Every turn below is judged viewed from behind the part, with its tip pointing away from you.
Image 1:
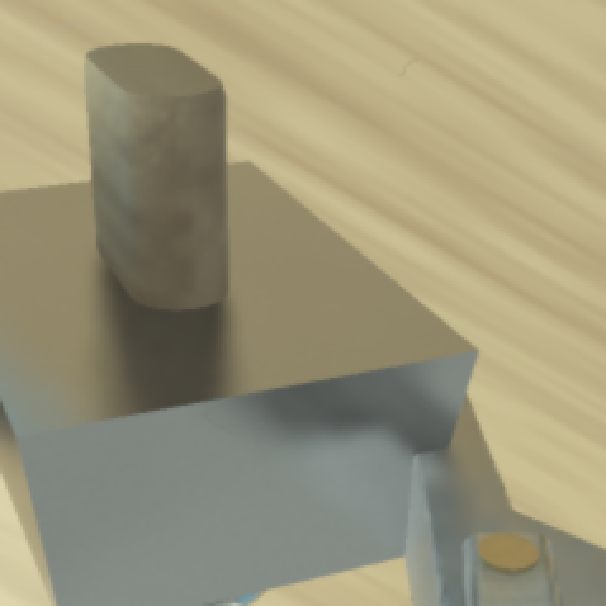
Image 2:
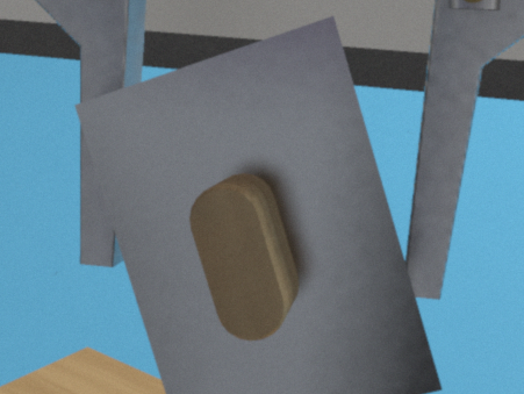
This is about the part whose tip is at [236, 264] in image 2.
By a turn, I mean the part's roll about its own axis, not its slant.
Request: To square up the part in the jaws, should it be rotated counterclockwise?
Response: Yes
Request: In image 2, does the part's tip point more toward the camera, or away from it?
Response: Toward
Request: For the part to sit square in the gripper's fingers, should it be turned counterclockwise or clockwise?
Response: Counterclockwise
